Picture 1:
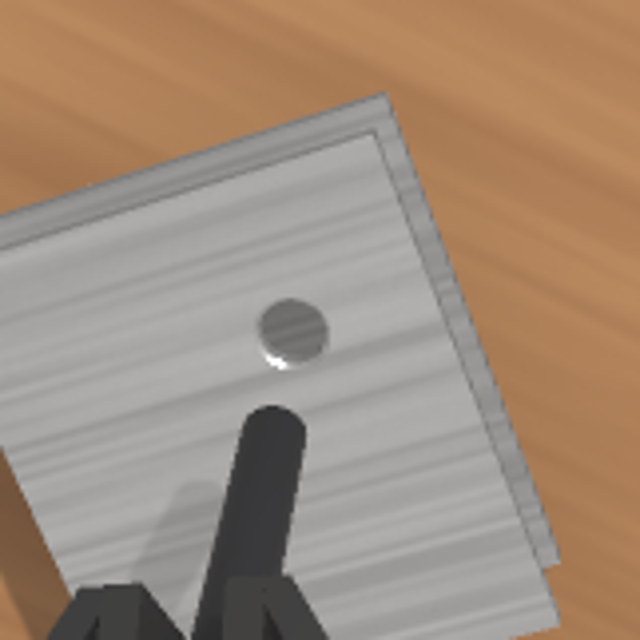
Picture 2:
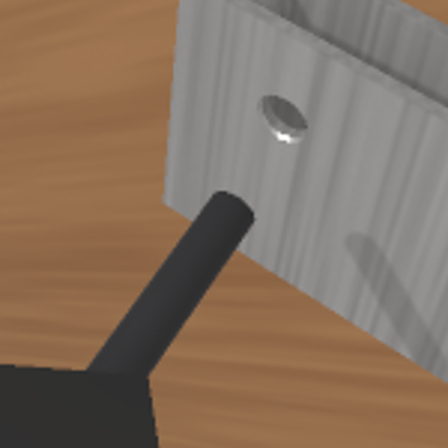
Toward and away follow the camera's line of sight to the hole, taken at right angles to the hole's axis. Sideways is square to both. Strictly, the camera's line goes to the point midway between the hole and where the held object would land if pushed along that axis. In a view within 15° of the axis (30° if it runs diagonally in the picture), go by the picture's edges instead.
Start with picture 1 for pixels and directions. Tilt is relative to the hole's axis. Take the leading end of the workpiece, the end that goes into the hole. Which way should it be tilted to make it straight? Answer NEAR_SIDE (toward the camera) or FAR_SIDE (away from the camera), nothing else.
FAR_SIDE

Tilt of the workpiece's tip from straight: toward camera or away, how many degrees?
Toward, 4°

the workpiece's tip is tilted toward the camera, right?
yes

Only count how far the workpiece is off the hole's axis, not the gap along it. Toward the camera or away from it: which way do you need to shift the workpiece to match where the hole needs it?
Toward

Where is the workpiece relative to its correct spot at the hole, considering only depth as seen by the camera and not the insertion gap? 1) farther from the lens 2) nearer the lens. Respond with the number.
1

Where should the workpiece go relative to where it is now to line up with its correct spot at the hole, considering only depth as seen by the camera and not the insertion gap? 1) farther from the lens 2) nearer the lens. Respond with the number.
2

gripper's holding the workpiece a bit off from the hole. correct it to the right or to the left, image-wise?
to the left

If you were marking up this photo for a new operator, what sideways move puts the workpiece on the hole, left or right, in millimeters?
Left, 1 mm

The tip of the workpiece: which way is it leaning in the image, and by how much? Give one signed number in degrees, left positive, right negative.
3°

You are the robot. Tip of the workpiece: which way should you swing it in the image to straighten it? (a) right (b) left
a

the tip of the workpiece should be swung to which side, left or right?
right
